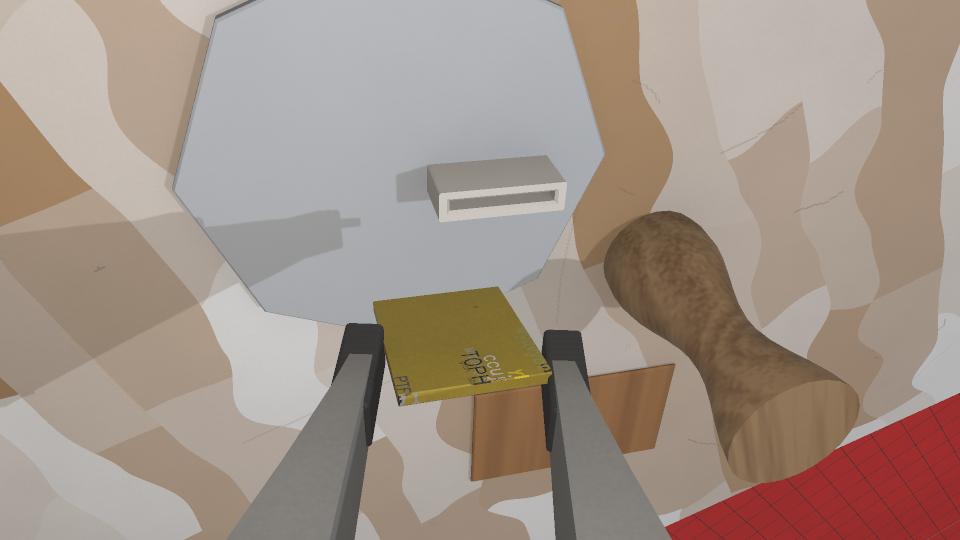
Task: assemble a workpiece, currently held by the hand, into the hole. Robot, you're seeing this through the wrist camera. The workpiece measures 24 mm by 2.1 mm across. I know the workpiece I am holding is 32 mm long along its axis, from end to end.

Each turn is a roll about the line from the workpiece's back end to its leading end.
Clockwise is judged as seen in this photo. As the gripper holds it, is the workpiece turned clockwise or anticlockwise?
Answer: Anticlockwise
